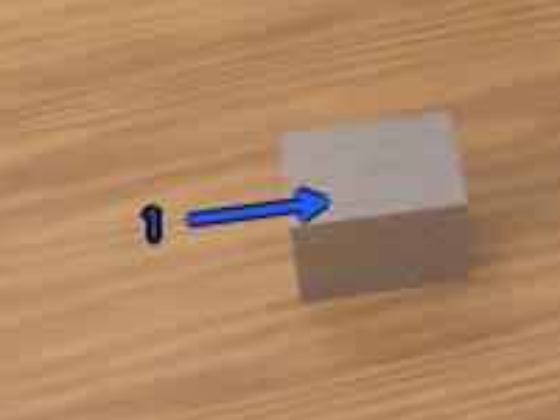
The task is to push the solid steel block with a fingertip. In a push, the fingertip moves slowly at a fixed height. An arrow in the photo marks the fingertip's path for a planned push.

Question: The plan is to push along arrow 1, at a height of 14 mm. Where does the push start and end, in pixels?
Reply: From [190, 219] to [323, 202]

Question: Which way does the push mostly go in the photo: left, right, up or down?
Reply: right

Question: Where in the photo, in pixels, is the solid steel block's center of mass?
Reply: [375, 206]

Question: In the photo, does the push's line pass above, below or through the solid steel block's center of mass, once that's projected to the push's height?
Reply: Through it

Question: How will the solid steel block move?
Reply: It slides along with almost no turn.
